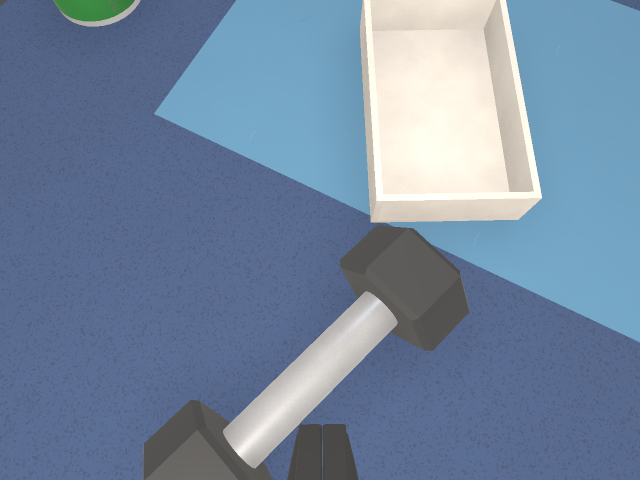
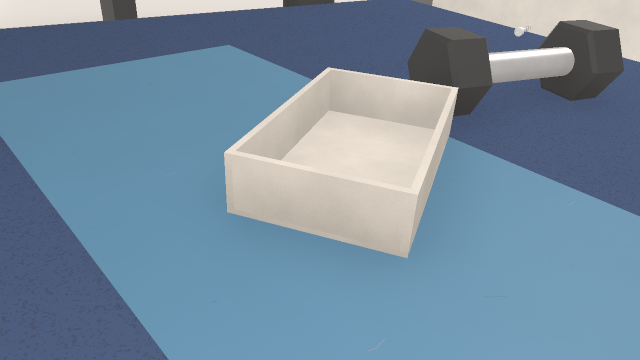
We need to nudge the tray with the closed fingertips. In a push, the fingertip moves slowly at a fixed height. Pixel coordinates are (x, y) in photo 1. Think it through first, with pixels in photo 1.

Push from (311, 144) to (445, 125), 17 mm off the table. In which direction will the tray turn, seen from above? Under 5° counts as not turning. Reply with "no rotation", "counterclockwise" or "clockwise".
Center of mass: (437, 108)
Looking along the push, its line passes 17 mm right of the center of mass.
Pushing on the right turns it counterclockwise.
Answer: counterclockwise
